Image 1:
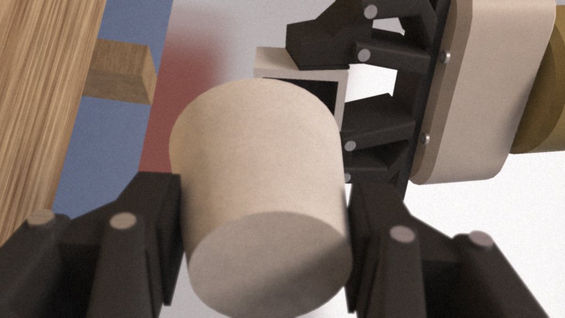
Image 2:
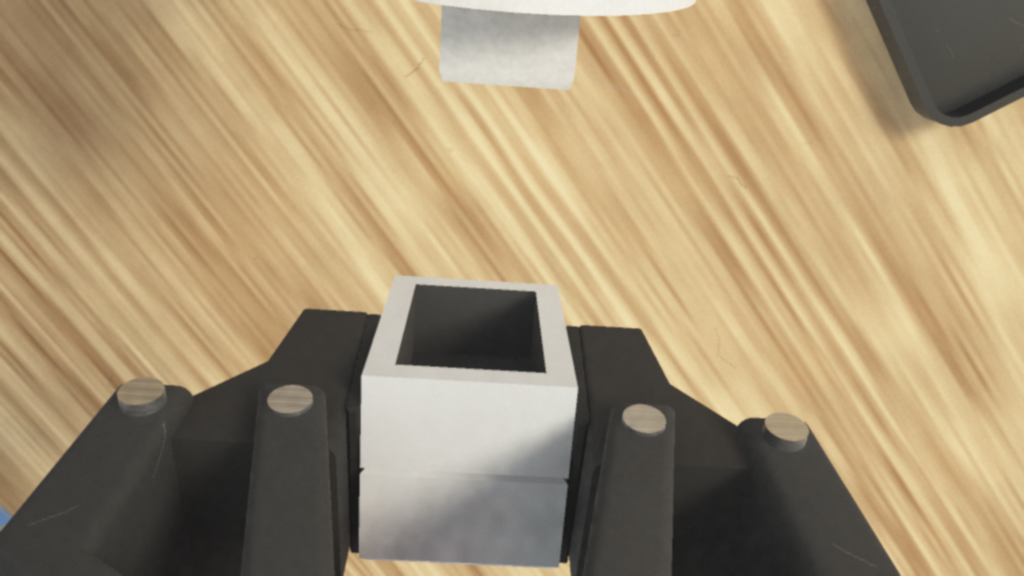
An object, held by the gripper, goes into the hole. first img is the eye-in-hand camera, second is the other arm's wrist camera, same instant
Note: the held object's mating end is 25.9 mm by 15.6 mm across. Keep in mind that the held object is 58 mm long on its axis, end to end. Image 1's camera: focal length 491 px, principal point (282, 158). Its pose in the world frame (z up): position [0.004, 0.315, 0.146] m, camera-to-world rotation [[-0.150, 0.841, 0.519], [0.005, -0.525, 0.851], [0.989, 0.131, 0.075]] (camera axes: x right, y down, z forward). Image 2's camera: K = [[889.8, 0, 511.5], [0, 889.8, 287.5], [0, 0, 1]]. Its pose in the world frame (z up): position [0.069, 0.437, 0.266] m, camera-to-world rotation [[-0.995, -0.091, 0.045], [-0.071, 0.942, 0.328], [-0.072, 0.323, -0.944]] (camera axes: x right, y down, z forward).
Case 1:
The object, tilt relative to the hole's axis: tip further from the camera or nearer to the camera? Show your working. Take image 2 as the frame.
If it were straight, the object would be seen about 85° from end-on
It's seen about 78° from end-on
Its rear end leans 85 - 78 = 7° nearer to the camera, so its tip points further from the camera
Answer: Further
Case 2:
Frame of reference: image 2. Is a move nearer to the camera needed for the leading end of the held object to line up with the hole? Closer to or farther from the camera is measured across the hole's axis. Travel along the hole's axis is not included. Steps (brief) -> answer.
Image 2: tip at (505, 63), hole at (473, 323)
Image 1: tip at (254, 134), hole at (298, 100)
Let g be the gap along the axis, d the offset away from image 2's camera, and s the offset to the right in image 2
s ≈ 1.9 mm
In image 2 it looks 33.9 mm out along the axis: 0.93 g + 0.37 d = 33.9
In image 1 it looks -14.4 mm across the axis (right is positive): -0.99 d + 0.14 s = -14.4
Solving: g = 30.6 mm, d = 14.8 mm
Answer: Yes
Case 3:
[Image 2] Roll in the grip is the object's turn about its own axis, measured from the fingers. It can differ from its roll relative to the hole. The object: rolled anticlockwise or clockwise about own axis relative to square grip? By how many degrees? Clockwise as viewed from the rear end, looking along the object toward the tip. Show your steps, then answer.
Across its tip, its midline runs from (448, 59) to (562, 67)
Square in the fingers, that would run from (448, 59) to (562, 67)
So it's rolled about 0°
Answer: 0 deg
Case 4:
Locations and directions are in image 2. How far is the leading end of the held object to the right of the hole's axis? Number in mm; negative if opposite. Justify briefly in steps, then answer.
Tip at (505, 63), hole at (473, 323)
Gap along the axis ≈ 30.6 mm
Pushed straight in, it lands at (490, 285)
Its miss has a component of 14.5 px to the right
Scale that way ≈ 7.52 px/mm
Offset = 14.5 / 7.52 = 1.9 mm
Answer: 1.9
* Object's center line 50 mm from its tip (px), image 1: (268, 243)
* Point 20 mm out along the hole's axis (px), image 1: (300, 126)
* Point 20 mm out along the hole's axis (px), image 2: (483, 166)
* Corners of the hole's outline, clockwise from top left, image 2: (415, 284), (536, 291), (546, 373), (395, 364)
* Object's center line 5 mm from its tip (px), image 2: (508, 23)
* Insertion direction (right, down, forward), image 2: [-0.07, 0.94, 0.33]
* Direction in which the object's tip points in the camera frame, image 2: [-0.07, 0.90, 0.44]
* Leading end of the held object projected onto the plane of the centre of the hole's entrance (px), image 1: (258, 93)
